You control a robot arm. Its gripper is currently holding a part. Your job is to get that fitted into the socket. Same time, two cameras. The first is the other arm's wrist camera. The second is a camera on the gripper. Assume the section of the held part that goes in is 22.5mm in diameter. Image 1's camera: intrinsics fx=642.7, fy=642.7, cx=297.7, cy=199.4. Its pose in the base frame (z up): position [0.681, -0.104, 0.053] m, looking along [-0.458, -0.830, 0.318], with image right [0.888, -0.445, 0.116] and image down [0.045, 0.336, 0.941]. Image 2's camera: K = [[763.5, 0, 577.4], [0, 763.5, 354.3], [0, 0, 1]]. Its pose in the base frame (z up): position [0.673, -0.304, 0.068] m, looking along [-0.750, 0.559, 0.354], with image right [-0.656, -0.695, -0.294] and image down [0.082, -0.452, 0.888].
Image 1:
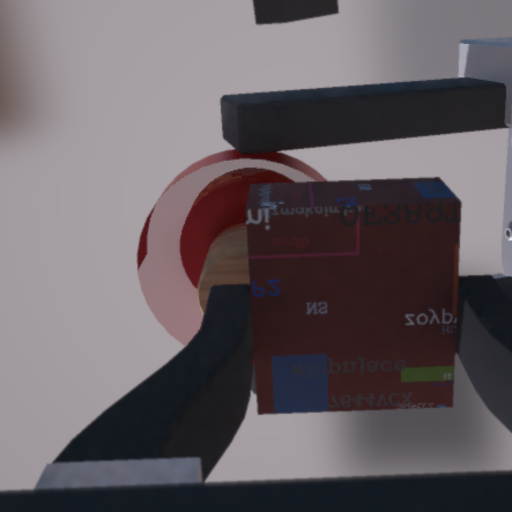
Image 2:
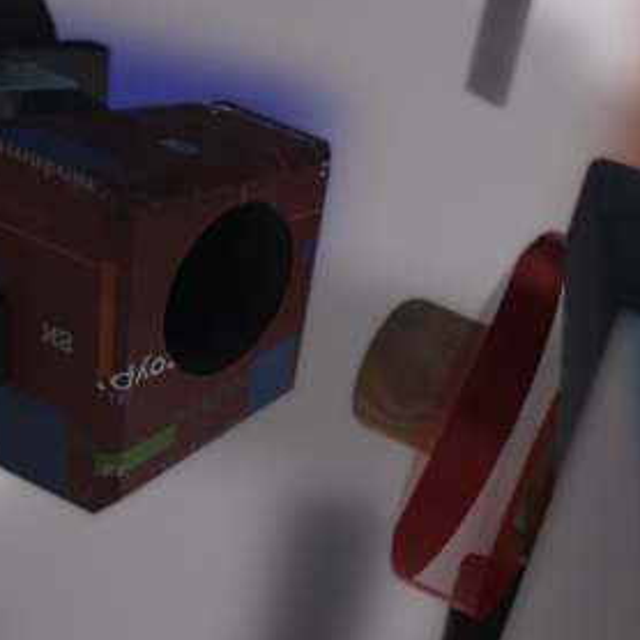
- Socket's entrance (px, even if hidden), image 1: [346, 253]
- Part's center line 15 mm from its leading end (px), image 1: [248, 271]
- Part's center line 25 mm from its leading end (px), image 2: [532, 423]
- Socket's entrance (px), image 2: [235, 290]
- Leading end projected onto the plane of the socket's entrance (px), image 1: [241, 321]
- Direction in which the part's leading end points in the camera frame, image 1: [0.02, 0.29, -0.96]

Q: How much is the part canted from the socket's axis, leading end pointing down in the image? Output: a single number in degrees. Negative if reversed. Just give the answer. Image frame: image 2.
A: 0.1

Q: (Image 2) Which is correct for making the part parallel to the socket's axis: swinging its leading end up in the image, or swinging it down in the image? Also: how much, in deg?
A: Up, 0.1 degrees

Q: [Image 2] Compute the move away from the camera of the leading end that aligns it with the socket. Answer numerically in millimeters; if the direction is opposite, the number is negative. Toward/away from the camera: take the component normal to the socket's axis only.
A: -27

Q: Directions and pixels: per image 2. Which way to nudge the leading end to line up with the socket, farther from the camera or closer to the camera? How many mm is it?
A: Closer, 27 mm
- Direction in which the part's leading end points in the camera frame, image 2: [-0.91, -0.39, 0.13]
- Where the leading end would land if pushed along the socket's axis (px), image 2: [322, 331]
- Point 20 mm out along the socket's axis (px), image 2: [374, 352]
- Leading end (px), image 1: [244, 296]
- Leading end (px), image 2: [390, 360]
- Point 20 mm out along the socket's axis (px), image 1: [339, 222]

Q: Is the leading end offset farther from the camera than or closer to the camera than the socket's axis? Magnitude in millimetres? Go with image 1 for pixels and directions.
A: Farther, 15 mm
